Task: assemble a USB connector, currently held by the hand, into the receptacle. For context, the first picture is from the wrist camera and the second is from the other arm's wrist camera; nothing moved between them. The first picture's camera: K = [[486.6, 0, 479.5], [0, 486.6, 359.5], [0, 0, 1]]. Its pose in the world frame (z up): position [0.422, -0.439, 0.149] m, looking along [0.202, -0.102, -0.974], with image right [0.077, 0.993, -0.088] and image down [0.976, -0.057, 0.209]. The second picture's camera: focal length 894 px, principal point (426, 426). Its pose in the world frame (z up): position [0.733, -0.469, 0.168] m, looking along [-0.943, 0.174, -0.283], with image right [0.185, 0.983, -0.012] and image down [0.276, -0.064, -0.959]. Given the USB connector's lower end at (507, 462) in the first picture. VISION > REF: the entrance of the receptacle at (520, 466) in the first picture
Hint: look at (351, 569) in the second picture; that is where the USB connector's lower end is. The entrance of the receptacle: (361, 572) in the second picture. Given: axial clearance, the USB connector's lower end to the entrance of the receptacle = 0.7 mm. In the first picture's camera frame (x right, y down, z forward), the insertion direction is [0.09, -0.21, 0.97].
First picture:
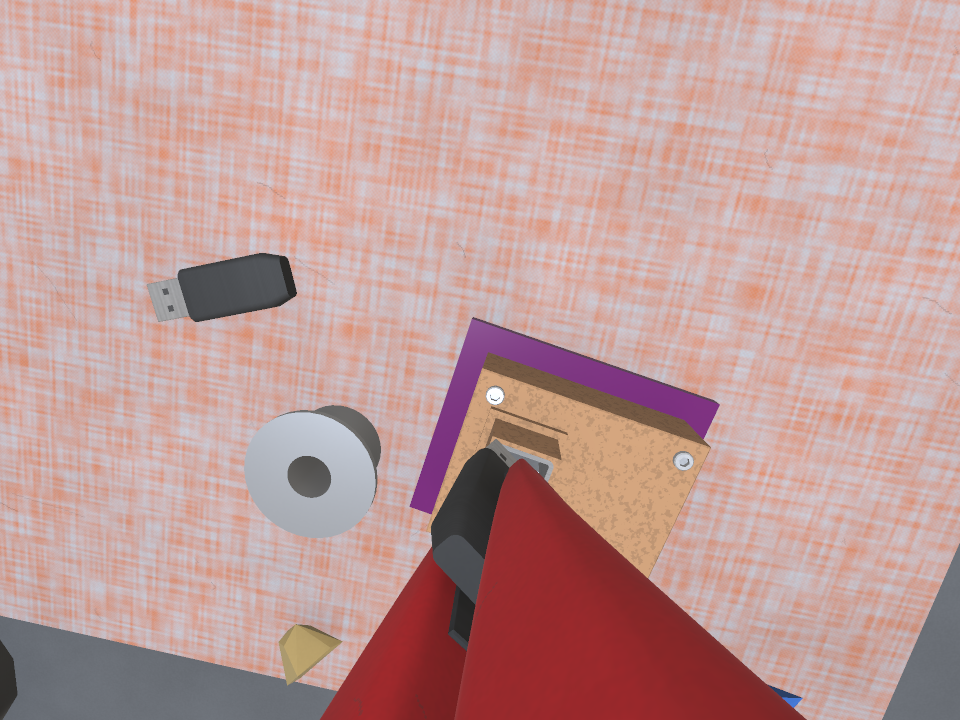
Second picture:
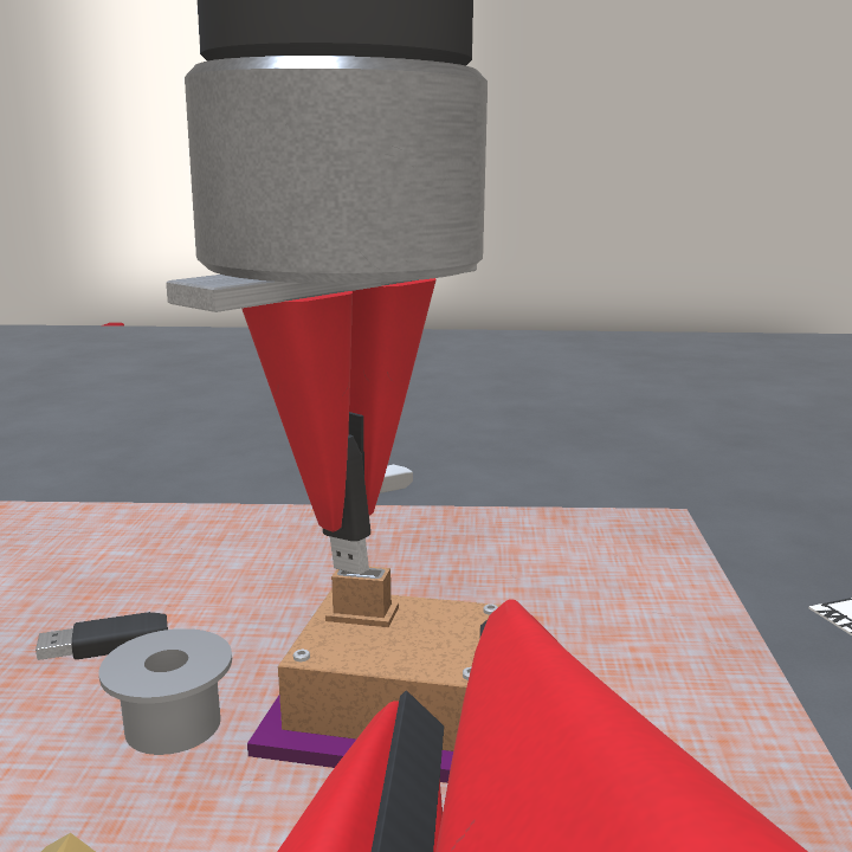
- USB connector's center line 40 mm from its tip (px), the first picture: (477, 556)
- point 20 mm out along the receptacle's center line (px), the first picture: (519, 509)
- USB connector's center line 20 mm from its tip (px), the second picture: (344, 510)
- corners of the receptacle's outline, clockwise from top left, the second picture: (344, 567), (382, 570), (378, 577), (340, 574)
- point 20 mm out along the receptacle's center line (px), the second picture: (359, 514)
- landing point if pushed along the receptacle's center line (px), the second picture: (351, 571)
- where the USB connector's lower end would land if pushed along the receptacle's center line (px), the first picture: (507, 461)
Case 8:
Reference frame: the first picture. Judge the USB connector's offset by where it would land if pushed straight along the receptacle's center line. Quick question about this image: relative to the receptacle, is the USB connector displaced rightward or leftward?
It's displaced leftward.
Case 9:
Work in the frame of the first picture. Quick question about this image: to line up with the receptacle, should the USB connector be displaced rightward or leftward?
It should be displaced rightward.
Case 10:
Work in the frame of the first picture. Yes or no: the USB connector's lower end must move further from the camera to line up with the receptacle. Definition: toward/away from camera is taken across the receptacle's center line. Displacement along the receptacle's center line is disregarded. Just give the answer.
yes
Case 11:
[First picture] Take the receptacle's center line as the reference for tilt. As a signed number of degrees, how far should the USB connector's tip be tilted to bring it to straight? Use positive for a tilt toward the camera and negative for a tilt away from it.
+3°
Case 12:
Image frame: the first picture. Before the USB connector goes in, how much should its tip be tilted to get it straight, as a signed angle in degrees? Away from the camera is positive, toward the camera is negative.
-3°
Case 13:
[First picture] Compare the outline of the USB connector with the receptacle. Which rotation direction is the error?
Clockwise
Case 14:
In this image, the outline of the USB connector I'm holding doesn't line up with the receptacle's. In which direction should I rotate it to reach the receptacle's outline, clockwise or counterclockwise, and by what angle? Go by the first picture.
Counterclockwise, 27°.
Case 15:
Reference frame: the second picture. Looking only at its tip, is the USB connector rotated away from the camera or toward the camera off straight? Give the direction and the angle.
Toward the camera, 3°
